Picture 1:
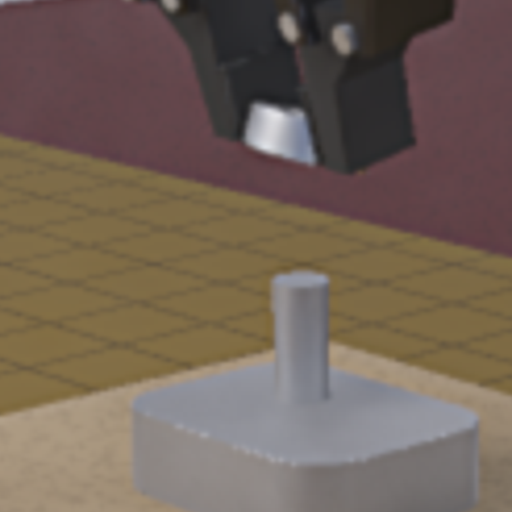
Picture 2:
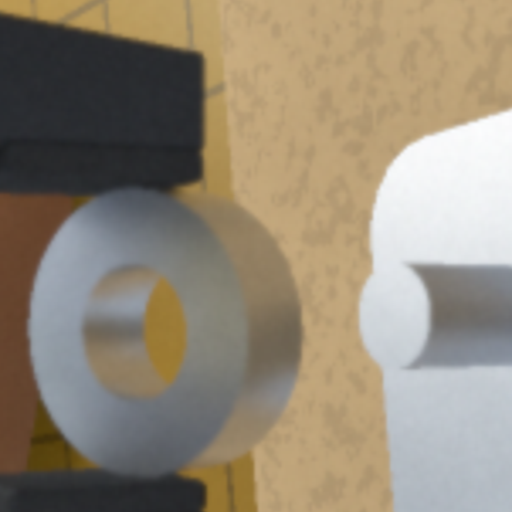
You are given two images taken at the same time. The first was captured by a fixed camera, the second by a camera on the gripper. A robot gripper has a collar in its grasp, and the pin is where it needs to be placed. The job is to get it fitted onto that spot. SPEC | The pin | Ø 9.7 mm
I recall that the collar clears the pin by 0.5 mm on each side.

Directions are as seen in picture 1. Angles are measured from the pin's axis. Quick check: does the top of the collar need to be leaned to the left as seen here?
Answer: Yes.

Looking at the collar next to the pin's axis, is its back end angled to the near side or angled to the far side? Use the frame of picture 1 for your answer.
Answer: far side

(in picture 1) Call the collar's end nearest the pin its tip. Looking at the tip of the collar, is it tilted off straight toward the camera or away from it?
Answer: Toward

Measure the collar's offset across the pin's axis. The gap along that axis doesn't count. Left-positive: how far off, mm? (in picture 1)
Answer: -1.1 mm
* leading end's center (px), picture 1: (305, 157)
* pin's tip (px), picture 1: (301, 279)
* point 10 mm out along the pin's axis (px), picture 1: (300, 224)
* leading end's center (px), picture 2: (193, 329)
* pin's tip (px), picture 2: (393, 316)
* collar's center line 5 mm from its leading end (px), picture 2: (151, 331)
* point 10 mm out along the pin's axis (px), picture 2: (306, 316)
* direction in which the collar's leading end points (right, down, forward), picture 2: [0.53, -0.02, 0.85]
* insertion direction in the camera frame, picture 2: [0.74, 0.01, 0.67]
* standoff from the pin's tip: 22.0 mm
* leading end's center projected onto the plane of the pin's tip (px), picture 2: (398, 326)
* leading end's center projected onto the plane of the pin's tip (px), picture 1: (307, 280)
